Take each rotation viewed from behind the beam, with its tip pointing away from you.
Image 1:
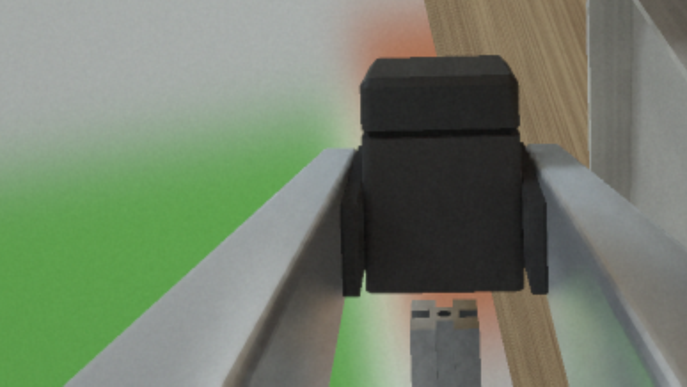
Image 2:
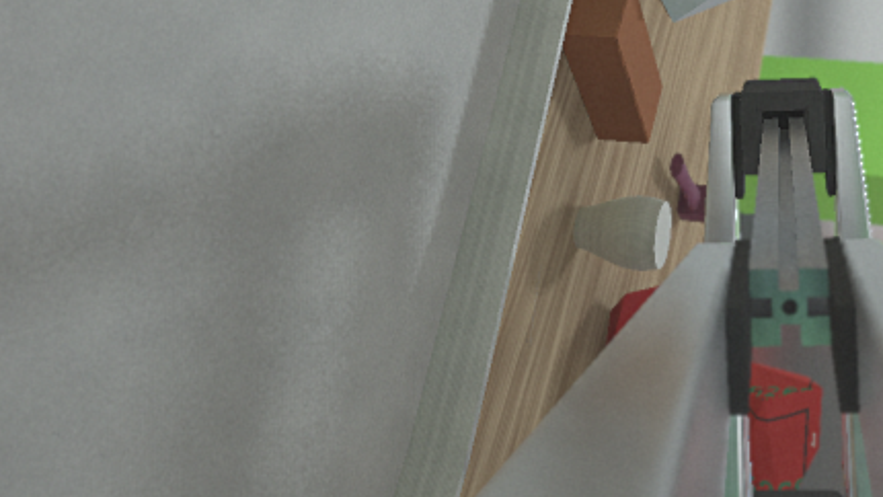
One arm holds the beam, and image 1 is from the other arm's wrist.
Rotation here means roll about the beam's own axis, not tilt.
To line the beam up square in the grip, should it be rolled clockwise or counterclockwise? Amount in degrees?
0.0 deg
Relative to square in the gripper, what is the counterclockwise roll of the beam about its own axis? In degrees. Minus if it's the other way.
0.0
